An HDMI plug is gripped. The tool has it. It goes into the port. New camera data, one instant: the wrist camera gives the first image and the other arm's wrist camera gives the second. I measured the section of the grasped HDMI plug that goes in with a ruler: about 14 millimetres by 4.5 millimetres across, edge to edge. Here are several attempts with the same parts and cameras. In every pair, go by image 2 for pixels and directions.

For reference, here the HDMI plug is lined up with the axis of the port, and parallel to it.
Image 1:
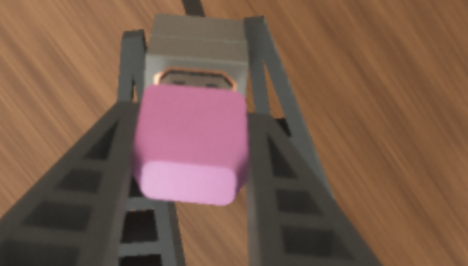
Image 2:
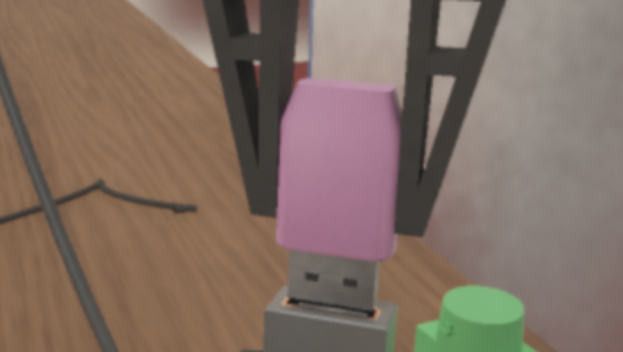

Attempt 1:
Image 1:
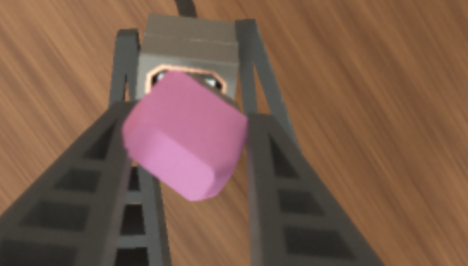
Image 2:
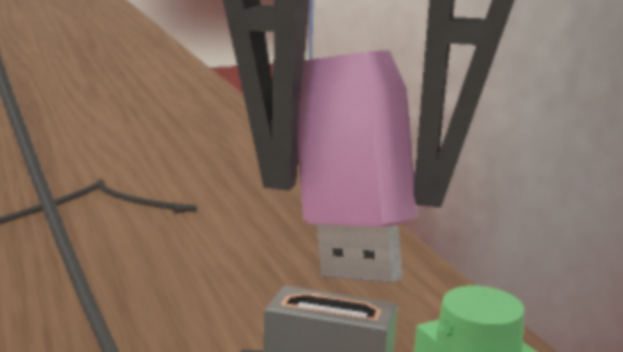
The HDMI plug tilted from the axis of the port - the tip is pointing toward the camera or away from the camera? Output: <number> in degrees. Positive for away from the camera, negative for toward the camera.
-9.7
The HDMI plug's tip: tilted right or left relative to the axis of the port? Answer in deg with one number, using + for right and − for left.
8.9
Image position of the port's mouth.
[332, 305]
